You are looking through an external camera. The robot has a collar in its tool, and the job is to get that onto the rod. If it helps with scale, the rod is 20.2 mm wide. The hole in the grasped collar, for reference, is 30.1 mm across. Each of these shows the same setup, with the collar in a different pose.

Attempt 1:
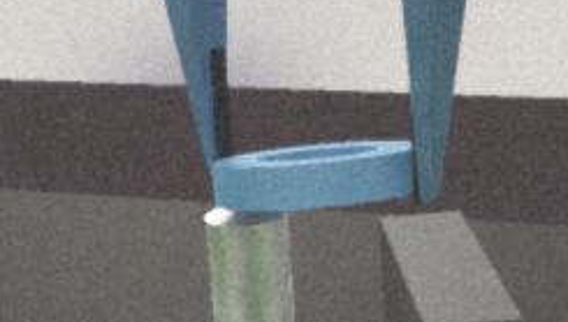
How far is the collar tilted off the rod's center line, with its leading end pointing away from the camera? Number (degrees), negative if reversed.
-9
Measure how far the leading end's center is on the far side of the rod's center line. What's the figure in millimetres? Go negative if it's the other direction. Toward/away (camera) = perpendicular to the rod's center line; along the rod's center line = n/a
-4

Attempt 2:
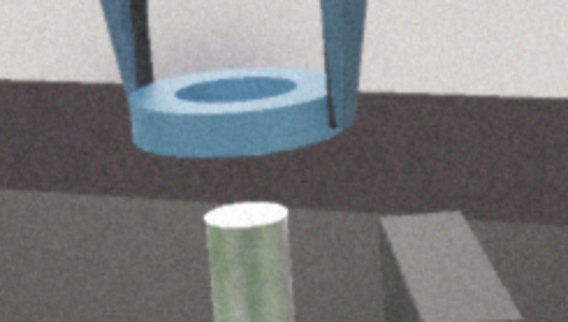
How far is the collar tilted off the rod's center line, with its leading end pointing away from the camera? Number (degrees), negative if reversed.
0
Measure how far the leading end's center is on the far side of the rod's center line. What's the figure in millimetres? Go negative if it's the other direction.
0
